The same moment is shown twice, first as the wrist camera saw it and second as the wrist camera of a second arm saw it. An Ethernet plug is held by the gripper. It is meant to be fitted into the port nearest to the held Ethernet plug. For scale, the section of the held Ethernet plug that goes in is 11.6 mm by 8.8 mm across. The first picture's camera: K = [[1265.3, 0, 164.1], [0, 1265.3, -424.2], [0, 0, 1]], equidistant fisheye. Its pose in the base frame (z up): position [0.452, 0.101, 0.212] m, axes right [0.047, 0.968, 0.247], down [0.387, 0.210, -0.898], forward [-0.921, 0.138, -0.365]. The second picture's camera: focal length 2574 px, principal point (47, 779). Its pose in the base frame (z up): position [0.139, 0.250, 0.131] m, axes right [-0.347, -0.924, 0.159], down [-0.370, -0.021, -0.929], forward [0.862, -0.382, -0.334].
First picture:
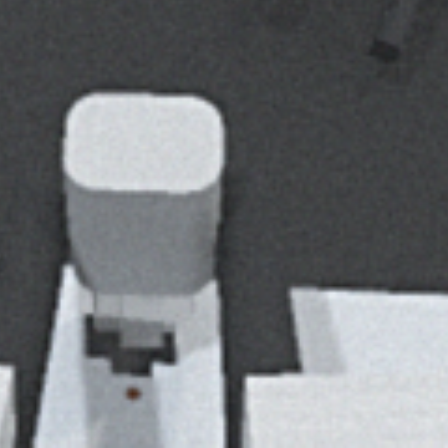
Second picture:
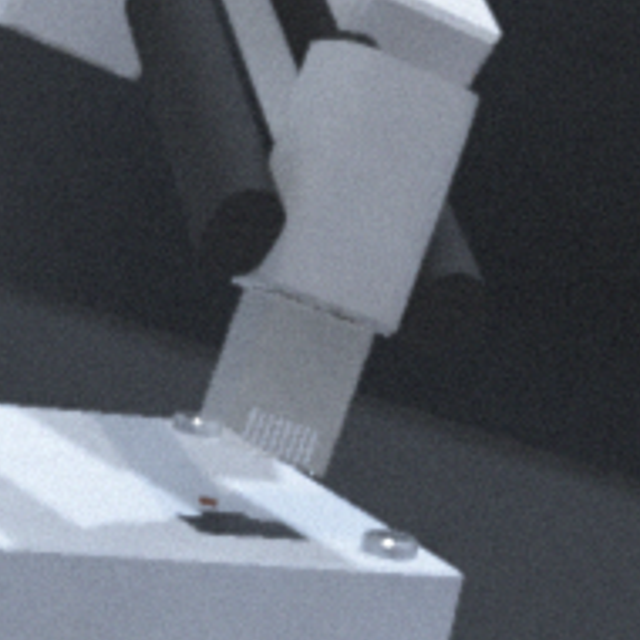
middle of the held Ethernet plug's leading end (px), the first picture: (143, 310)
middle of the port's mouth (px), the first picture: (130, 340)
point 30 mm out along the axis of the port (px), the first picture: (192, 202)
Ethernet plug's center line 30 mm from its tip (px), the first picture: (143, 186)
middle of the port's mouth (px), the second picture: (242, 527)
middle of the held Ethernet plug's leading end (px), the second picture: (257, 454)
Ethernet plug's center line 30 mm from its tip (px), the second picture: (364, 157)
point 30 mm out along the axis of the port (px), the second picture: (301, 222)
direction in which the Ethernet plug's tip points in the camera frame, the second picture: [-0.33, 0.94, 0.12]
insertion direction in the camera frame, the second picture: [-0.16, 0.93, 0.33]
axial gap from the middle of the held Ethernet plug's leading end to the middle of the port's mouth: 7.4 mm
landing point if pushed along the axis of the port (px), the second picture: (243, 527)
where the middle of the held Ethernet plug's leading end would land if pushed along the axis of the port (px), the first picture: (129, 340)
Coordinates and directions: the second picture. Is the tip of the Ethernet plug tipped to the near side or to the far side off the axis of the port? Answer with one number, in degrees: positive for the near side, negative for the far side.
13
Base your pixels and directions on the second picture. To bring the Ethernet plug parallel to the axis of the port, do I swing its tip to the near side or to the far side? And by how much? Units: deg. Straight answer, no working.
far side, 13°
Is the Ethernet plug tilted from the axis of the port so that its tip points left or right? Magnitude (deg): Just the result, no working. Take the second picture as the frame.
left, 9°
